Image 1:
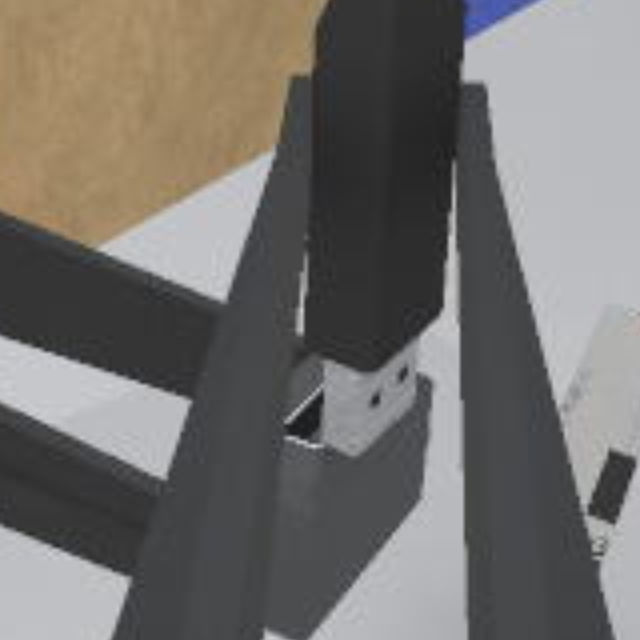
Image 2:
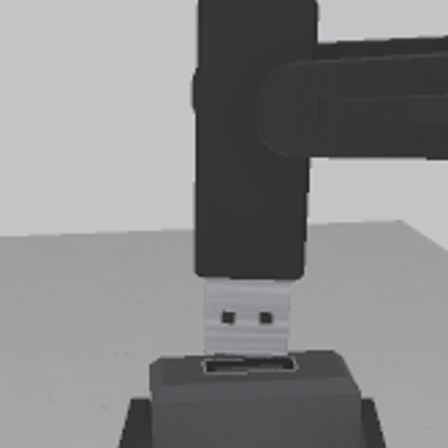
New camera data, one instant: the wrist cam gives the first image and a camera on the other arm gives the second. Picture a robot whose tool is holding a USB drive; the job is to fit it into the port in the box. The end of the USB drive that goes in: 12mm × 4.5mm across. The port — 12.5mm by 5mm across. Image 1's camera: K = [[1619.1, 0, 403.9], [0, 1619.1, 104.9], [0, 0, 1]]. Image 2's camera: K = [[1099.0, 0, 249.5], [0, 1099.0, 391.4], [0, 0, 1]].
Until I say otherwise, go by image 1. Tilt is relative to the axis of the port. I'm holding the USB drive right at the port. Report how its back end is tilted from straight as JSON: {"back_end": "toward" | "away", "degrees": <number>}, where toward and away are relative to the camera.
{"back_end": "toward", "degrees": 2}

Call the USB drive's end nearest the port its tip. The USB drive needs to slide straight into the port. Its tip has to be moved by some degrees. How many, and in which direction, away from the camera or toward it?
2 degrees, toward the camera.

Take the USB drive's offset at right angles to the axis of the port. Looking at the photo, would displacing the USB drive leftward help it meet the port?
Yes

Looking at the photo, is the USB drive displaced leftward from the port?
No

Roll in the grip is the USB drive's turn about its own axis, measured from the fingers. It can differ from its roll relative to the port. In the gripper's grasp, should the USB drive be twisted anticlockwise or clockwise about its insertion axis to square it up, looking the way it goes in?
Anticlockwise

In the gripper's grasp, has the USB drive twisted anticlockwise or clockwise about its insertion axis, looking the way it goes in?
Clockwise

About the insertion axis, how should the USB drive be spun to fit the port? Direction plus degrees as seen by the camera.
CCW 6°

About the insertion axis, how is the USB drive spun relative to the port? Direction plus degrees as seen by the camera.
CW 6°

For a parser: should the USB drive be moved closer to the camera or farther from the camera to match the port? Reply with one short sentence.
It should be moved farther from the camera.
